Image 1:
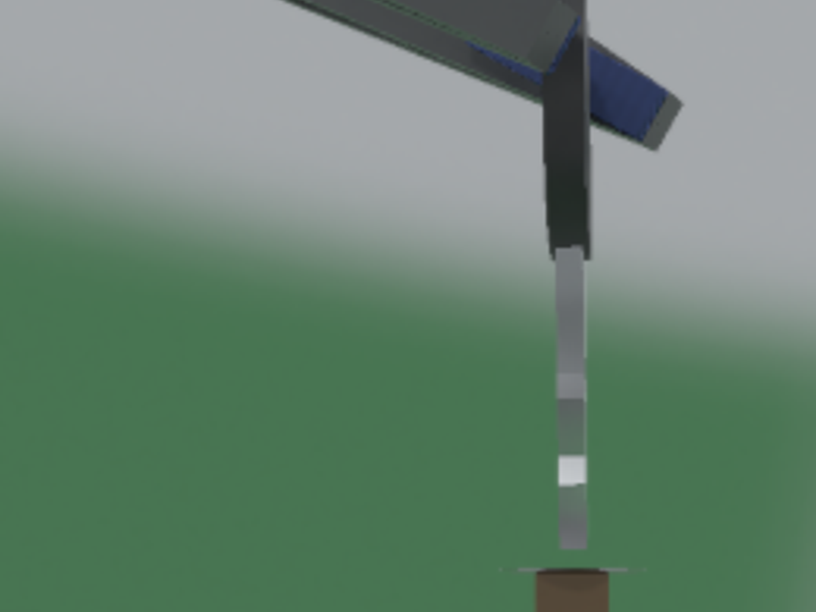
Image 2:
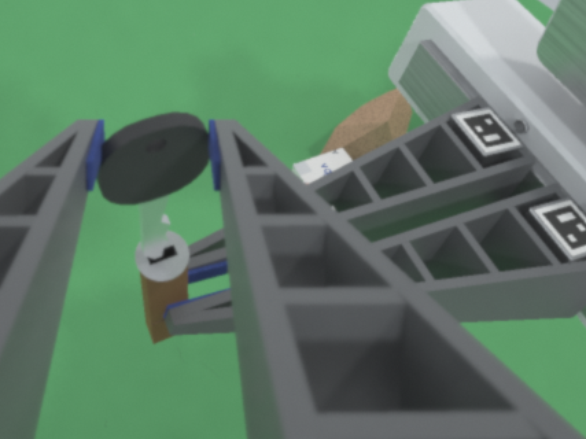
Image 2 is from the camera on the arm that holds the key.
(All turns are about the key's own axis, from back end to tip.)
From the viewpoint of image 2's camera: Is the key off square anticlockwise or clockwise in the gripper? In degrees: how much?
20° anticlockwise
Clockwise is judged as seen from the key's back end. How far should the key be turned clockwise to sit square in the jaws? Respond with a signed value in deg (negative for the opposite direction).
20
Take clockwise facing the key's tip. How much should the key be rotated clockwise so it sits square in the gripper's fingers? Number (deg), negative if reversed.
-20
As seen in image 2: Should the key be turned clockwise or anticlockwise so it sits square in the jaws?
clockwise
